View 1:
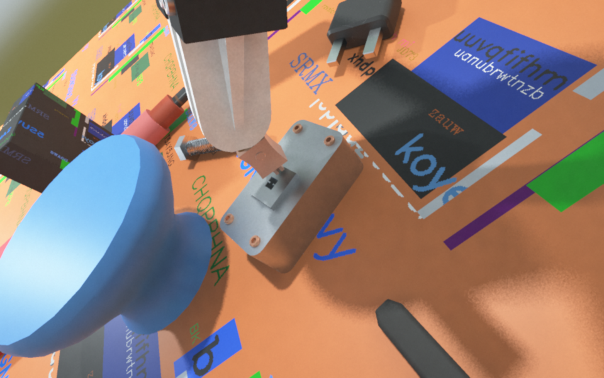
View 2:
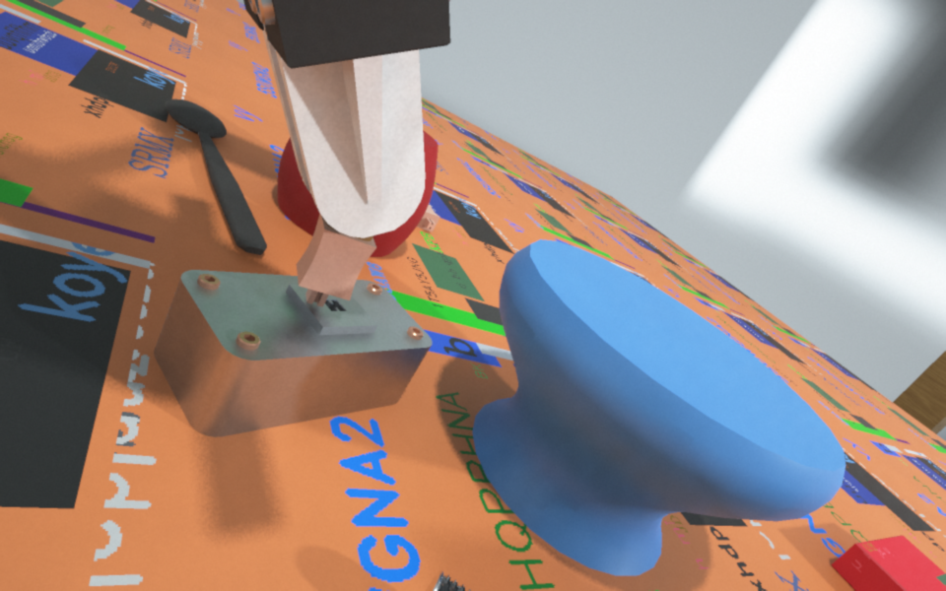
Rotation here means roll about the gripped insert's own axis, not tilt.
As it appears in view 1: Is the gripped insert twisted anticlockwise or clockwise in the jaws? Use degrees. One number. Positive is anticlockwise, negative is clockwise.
-9
